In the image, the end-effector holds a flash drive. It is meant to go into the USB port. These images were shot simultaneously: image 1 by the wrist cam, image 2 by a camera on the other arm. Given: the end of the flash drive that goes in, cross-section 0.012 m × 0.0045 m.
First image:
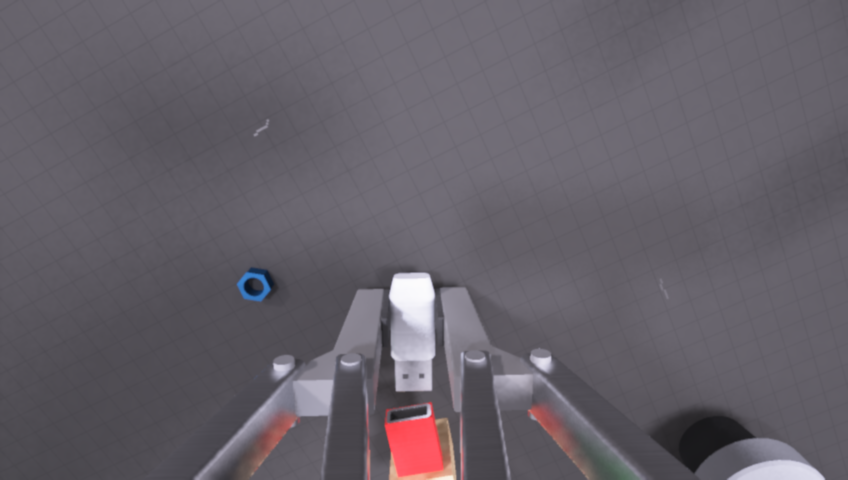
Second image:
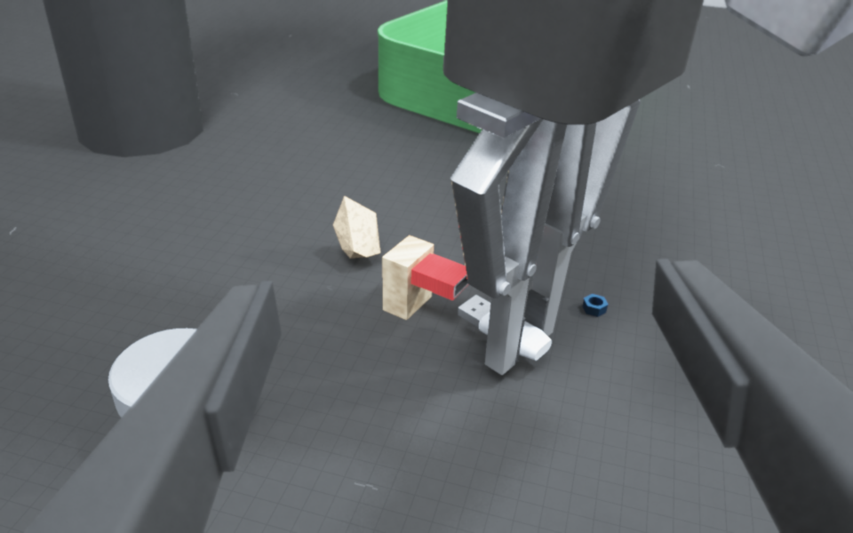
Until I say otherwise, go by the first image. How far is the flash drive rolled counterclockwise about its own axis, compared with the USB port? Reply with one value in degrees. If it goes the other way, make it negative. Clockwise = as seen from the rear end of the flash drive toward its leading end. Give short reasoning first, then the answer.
Across its leading end, its midline runs from (395, 388) to (431, 387)
Matched to the USB port, that would run from (395, 387) to (431, 387)
So it's rolled about 1° counterclockwise
Answer: 1

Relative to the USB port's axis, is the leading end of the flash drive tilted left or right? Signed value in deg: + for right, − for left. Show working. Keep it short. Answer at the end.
Leading end at (413, 387)
30 mm back along its center line: (412, 304)
If it were straight, that would be at (396, 307)
The difference has a component of 16.4 px right
At about 3.15 px/mm, that's 16.4 / 3.15 = 5.2 mm
Its rear end leans asin(5.2 / 30) = 10° that way, so its leading end points left
Answer: -10

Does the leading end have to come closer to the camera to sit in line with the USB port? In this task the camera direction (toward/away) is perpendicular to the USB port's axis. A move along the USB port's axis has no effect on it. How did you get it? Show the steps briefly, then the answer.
The first image: leading end at (413, 387), USB port at (408, 413)
The second image: leading end at (466, 304), USB port at (462, 284)
Let g be the gap along the axis, d the offset away from the first image's camera, and s the offset to the right in the first image
s ≈ 3.5 mm
In the first image it looks 7.5 mm out along the axis: 0.81 g + 0.59 d - 0.01 s = 7.5
In the second image it looks 7.4 mm across the axis (down is positive): 0.67 d + 0.74 s = 7.4
Solving: g = 4.1 mm, d = 7.2 mm
Answer: yes
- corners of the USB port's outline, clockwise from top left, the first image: (390, 411), (427, 405), (427, 415), (389, 421)
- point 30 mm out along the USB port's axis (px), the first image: (390, 331)
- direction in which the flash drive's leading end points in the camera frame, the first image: [0.01, 0.96, 0.27]
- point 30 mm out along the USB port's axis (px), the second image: (526, 309)
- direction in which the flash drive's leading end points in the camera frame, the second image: [-0.74, -0.43, 0.51]
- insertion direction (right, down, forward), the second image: [-0.85, -0.33, 0.42]
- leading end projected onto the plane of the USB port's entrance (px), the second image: (458, 301)
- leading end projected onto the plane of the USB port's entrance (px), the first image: (416, 398)
